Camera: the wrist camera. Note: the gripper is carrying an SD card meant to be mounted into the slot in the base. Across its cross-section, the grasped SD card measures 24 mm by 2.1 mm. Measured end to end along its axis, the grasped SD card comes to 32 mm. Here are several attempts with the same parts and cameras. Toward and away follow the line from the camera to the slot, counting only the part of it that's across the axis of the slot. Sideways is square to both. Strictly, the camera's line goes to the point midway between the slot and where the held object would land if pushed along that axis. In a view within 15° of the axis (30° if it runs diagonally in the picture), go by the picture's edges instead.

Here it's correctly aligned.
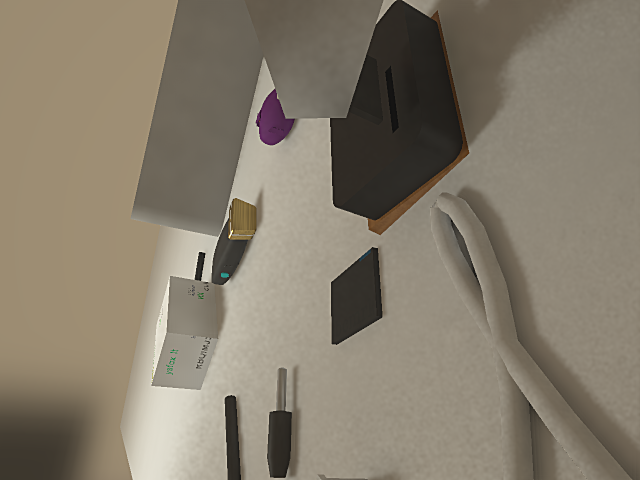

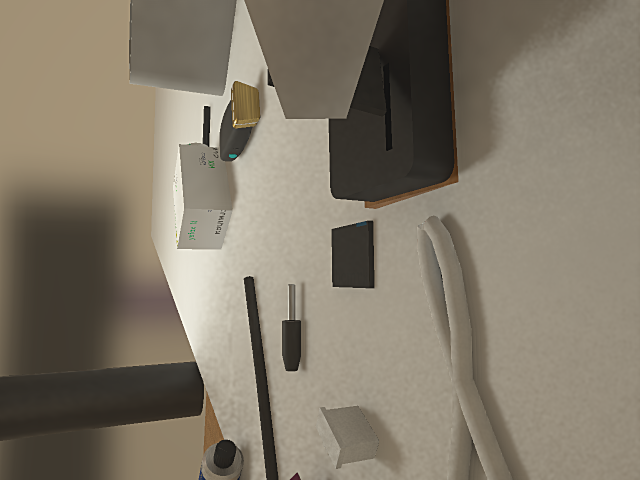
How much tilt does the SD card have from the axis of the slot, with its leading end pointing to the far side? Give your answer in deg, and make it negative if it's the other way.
-11.2
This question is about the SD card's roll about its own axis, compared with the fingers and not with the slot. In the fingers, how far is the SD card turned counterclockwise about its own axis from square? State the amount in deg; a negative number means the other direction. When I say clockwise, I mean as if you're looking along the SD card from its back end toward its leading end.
-1.1
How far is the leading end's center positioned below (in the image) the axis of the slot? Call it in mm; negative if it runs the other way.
-6
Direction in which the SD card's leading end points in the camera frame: [0.93, 0.15, 0.35]

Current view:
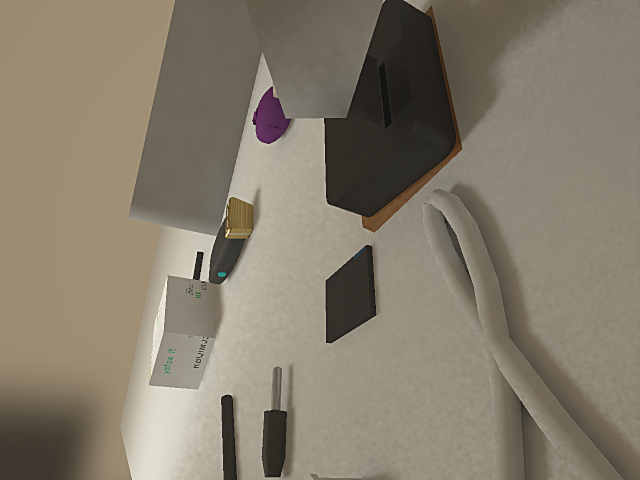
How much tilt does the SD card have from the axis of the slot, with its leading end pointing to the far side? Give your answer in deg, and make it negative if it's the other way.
-0.2
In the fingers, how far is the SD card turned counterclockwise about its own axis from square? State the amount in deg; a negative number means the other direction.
0.0
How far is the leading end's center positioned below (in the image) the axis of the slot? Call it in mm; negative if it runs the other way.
0
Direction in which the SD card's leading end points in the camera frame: [0.86, 0.25, 0.45]

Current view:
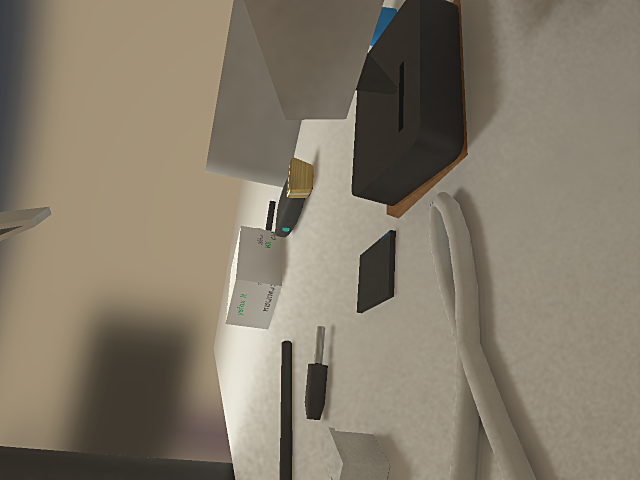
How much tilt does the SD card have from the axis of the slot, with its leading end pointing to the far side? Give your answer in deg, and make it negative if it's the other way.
+9.6
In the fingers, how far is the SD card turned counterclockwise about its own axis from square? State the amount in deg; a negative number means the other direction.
+17.6
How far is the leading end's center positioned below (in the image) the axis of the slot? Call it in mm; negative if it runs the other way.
-4
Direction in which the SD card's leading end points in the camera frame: [0.91, -0.03, 0.40]

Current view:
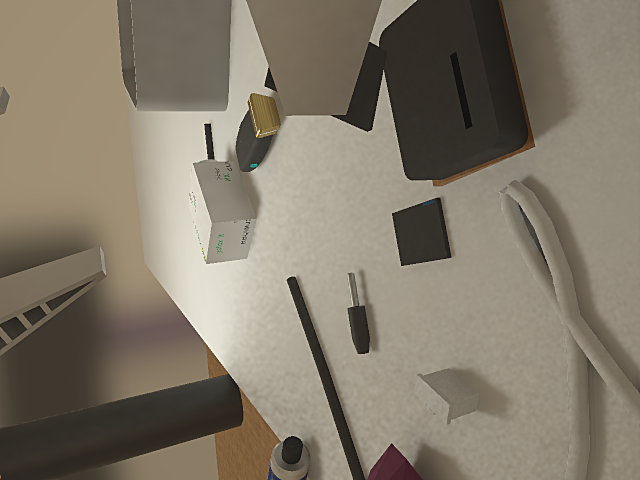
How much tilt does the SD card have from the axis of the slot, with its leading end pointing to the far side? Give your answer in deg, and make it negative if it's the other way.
-10.6
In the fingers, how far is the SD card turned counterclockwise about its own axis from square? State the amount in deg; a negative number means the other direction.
-23.8
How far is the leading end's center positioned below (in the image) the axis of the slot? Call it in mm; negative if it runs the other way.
+3
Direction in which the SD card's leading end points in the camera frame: [0.85, 0.25, 0.46]

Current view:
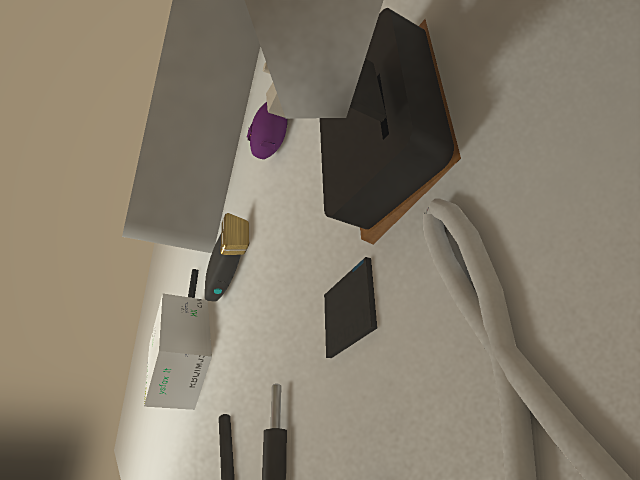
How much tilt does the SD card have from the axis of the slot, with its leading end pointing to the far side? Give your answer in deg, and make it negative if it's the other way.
0.0
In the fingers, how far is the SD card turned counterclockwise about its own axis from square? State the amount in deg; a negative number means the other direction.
+6.8
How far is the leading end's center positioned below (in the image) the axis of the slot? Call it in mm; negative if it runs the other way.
-3
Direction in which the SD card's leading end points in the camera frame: [0.85, 0.25, 0.46]

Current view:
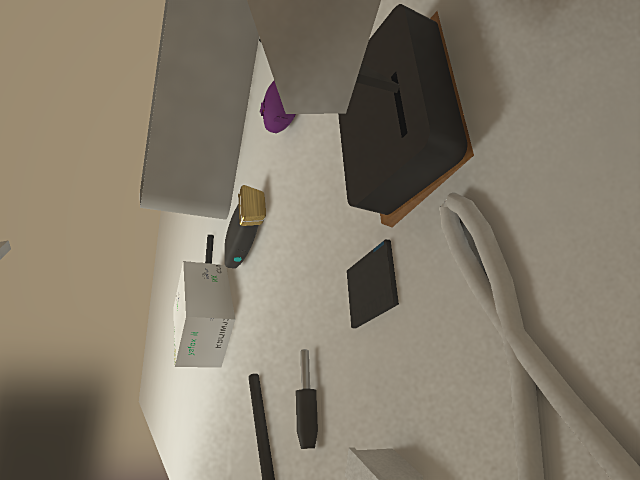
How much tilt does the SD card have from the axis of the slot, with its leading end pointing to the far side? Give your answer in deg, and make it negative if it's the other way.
+3.5
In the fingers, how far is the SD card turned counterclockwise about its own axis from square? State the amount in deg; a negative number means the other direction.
+30.2
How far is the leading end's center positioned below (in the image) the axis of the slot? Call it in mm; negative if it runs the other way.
-5
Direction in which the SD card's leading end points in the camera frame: [0.87, 0.06, 0.49]

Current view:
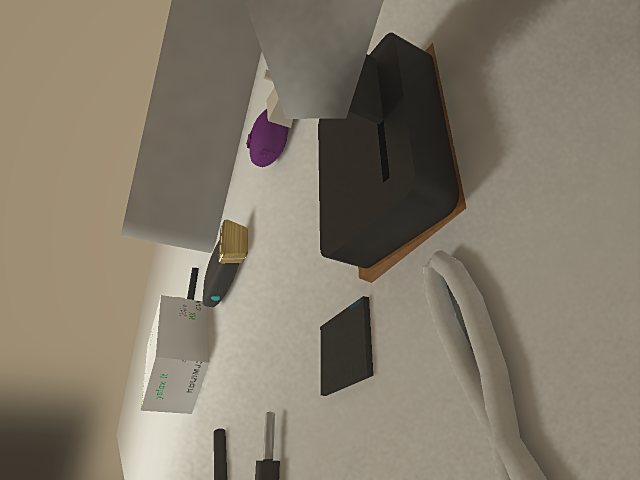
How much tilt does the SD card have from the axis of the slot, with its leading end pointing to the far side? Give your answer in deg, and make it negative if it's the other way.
+0.8
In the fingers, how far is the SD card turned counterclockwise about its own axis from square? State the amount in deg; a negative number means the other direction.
0.0
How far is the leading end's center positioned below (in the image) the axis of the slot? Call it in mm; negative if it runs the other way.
-12
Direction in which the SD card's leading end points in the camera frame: [0.85, 0.24, 0.47]
